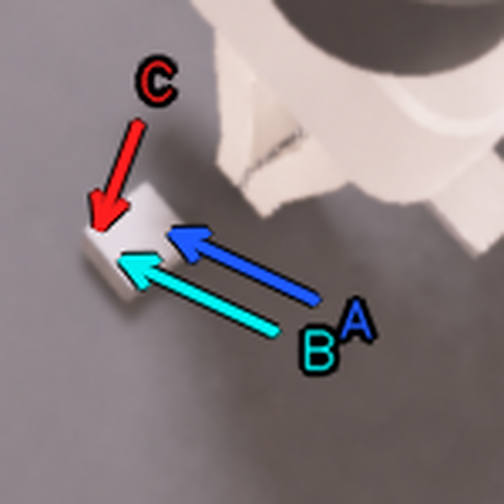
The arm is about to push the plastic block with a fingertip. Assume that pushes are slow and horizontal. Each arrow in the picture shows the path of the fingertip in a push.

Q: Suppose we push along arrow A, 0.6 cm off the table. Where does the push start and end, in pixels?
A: From [314, 299] to [175, 233]

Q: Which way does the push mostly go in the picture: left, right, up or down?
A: left

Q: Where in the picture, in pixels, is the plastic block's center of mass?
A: [136, 242]

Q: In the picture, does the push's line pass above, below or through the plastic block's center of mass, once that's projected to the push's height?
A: Above it

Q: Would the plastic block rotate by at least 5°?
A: Yes
